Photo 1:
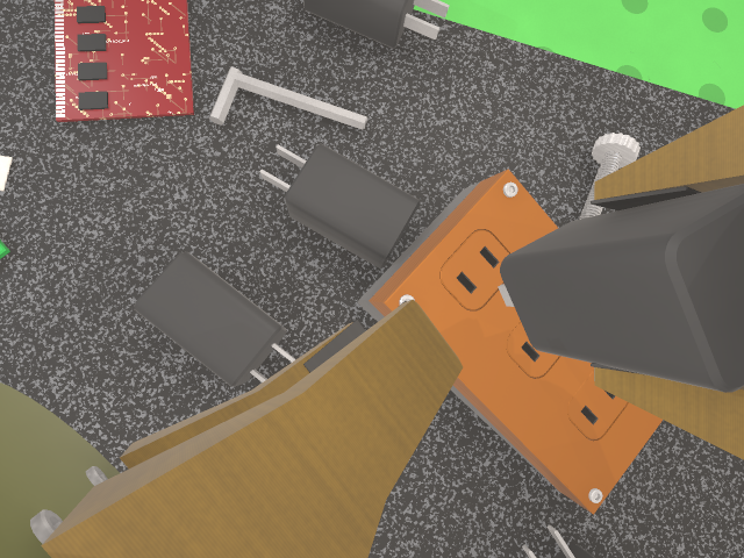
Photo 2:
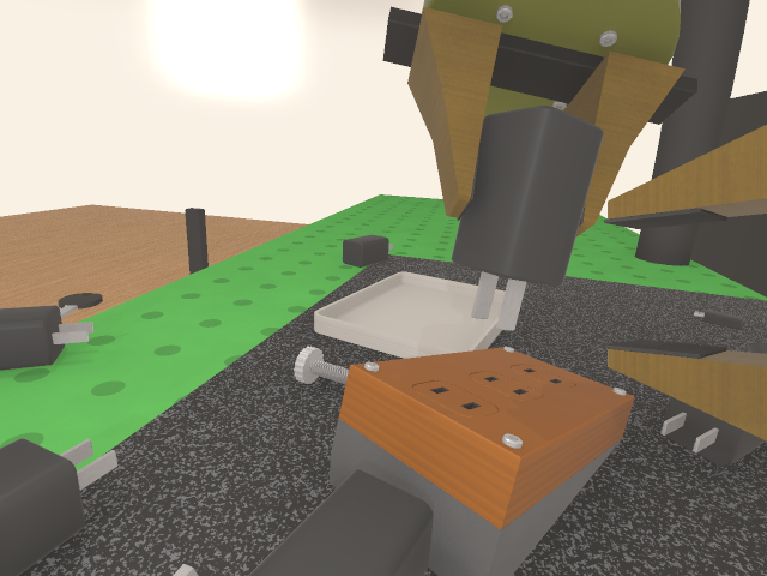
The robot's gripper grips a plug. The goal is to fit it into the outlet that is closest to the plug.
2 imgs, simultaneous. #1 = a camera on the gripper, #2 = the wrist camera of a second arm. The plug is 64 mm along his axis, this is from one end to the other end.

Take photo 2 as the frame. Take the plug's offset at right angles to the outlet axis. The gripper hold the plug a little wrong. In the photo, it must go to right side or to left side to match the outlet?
Left side
